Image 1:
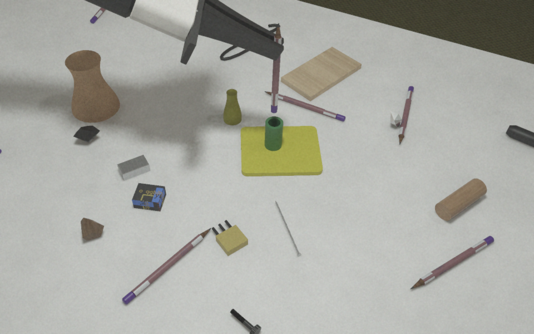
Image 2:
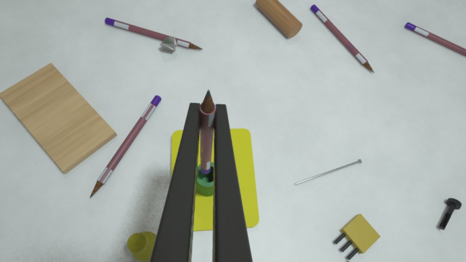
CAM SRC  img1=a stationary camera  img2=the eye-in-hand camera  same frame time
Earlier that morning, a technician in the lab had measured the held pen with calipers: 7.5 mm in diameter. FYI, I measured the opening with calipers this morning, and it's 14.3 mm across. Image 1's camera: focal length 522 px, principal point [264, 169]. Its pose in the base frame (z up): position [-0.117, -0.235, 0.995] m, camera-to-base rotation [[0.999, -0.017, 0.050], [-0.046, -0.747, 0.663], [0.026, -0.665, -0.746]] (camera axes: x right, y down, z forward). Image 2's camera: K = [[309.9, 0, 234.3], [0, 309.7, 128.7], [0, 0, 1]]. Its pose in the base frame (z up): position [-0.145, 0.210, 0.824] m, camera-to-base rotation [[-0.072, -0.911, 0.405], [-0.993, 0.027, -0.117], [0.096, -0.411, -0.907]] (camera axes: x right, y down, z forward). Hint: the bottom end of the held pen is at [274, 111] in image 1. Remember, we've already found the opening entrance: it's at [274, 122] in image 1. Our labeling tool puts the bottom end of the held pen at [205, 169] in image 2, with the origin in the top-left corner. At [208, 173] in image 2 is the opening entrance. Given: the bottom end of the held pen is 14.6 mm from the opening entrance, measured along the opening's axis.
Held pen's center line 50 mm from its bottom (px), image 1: [275, 76]
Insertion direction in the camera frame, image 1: [-0.03, 0.66, 0.75]
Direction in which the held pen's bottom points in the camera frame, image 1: [-0.03, 0.66, 0.75]
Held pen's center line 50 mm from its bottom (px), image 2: [206, 145]
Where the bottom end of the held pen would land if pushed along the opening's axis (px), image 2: [205, 175]
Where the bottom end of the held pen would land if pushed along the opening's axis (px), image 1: [273, 121]

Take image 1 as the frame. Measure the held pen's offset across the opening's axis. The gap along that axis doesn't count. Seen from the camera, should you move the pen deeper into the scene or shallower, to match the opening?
Shallower

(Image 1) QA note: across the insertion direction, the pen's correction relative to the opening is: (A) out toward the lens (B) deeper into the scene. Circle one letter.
A

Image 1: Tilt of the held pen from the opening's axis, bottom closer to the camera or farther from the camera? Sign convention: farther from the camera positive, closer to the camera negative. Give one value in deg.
0
